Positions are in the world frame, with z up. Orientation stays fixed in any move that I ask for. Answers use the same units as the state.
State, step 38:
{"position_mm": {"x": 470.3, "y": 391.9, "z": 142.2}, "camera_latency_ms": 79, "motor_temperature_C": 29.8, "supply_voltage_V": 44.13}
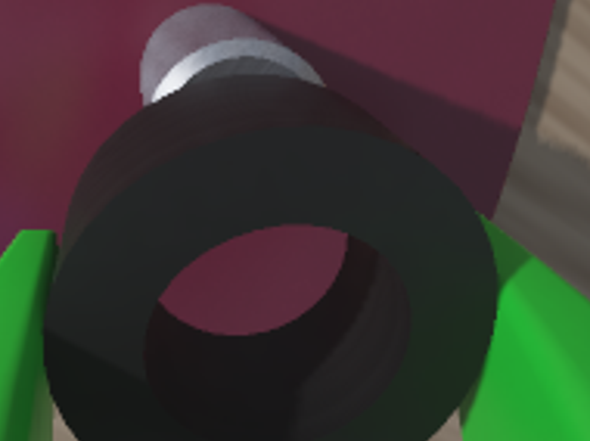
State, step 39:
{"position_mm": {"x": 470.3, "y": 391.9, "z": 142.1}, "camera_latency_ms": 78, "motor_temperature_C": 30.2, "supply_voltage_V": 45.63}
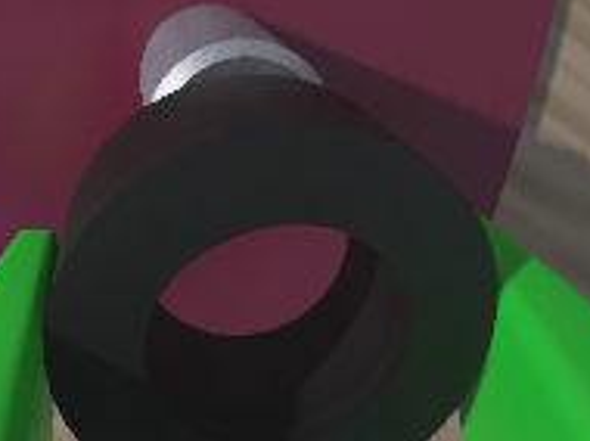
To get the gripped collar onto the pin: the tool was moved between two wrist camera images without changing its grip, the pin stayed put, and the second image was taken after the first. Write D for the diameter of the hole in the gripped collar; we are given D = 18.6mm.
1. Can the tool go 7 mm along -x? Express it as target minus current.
{"x": -7.0, "y": 0.0, "z": 0.0}
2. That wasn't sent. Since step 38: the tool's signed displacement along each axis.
{"x": 0.0, "y": 0.0, "z": -0.1}
